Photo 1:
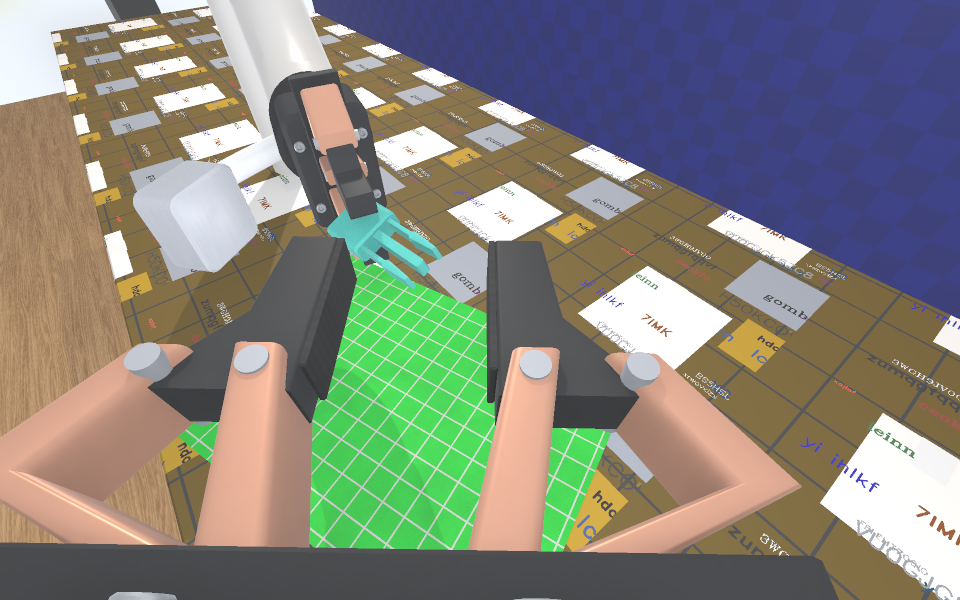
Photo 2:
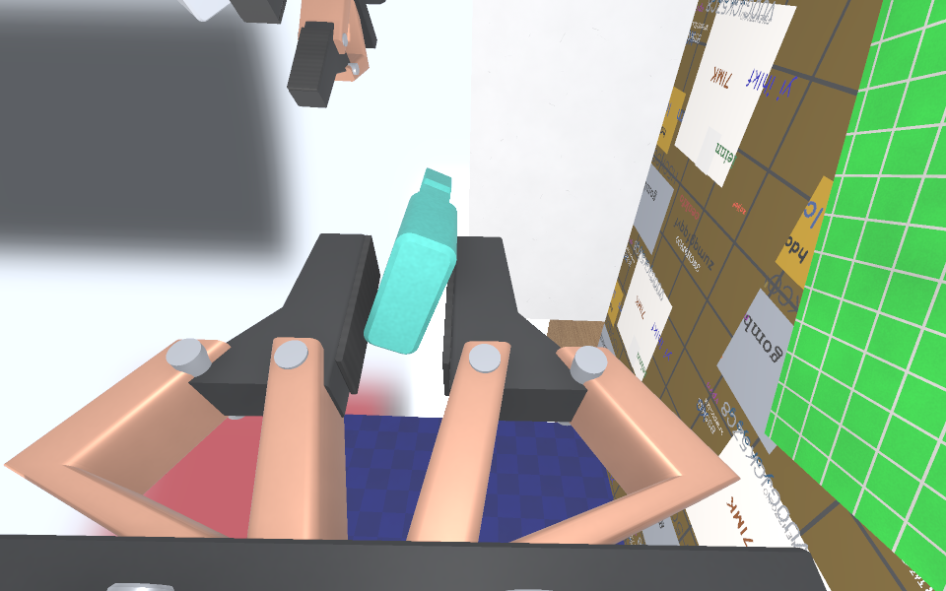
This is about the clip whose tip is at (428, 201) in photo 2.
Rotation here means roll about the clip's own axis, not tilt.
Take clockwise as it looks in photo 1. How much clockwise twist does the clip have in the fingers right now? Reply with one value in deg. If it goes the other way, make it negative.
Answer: -21.5
